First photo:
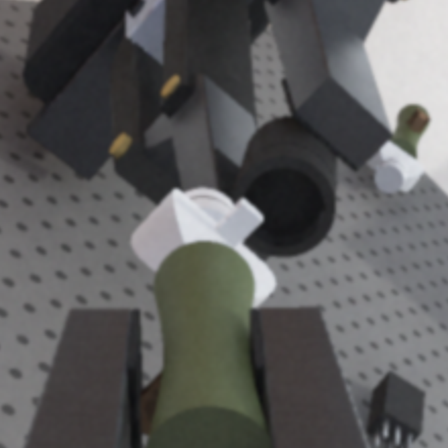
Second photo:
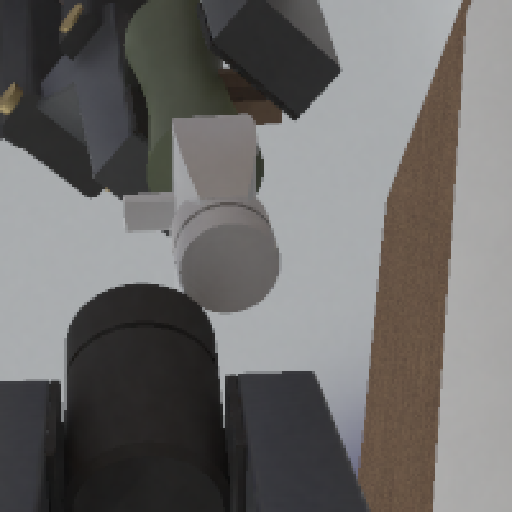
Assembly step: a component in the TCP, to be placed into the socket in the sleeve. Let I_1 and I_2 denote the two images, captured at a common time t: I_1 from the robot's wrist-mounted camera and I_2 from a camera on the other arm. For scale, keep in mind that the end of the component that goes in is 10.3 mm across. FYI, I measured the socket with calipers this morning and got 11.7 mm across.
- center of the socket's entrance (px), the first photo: (283, 208)
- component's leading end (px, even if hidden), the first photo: (202, 221)
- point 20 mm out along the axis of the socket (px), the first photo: (275, 255)
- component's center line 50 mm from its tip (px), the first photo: (207, 391)
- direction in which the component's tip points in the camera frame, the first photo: [-0.03, -0.51, 0.86]
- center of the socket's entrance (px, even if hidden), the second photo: (140, 345)
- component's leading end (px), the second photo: (229, 269)
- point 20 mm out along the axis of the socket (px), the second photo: (135, 235)
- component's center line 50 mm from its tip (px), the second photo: (183, 82)
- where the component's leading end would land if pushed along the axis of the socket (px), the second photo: (231, 282)
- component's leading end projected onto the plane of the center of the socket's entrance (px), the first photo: (204, 217)
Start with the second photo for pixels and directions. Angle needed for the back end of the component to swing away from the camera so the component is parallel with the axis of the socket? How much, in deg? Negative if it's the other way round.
-6.6
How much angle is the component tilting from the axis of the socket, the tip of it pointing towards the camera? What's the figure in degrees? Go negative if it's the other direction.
6.6
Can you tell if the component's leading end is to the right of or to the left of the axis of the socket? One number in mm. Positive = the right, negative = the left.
9.4
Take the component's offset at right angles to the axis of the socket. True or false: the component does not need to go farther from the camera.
False
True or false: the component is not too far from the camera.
True
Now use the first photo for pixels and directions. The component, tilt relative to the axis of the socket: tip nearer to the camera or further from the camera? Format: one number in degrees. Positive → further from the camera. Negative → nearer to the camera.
-1.2
